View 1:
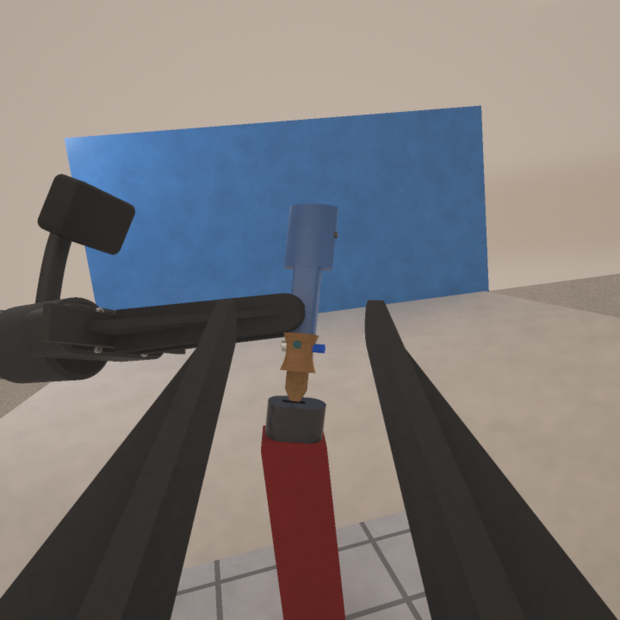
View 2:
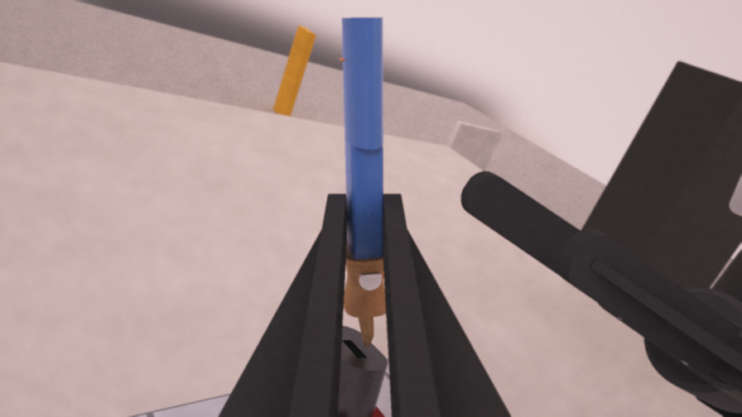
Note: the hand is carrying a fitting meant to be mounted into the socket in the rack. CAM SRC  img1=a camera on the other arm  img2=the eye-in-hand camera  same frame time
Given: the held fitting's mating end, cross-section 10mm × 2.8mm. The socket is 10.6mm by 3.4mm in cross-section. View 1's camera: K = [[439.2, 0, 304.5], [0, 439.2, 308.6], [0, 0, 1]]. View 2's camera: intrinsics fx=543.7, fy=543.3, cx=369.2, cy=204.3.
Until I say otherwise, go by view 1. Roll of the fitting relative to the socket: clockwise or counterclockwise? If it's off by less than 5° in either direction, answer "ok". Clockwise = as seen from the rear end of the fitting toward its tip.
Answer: Clockwise
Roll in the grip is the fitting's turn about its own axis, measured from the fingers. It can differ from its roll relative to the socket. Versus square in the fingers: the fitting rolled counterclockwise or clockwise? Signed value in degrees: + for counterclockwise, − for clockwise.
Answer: 10.9
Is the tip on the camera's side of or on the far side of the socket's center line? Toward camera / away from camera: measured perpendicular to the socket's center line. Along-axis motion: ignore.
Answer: Camera's side
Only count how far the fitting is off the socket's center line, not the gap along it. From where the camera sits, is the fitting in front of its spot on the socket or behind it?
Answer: in front
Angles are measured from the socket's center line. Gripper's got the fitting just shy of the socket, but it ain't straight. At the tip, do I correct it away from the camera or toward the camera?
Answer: Away
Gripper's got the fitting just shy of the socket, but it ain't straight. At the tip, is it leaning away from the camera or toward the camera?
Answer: Toward
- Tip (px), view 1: (294, 401)
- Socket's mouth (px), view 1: (293, 401)
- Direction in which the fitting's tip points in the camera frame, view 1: [-0.10, 0.99, -0.14]
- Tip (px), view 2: (366, 342)
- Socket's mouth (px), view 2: (354, 348)
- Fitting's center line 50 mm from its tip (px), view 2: (363, 186)
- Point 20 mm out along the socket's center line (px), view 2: (370, 287)
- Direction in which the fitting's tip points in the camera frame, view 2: [0.01, 0.95, 0.33]
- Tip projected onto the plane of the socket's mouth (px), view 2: (364, 348)
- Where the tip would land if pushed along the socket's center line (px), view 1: (294, 404)
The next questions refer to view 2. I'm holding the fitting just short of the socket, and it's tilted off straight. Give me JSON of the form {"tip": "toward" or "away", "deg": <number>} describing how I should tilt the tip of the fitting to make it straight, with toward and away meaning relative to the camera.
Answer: {"tip": "toward", "deg": 9.4}
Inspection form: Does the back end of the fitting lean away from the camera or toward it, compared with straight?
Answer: The back end leans 9.4° toward the camera.
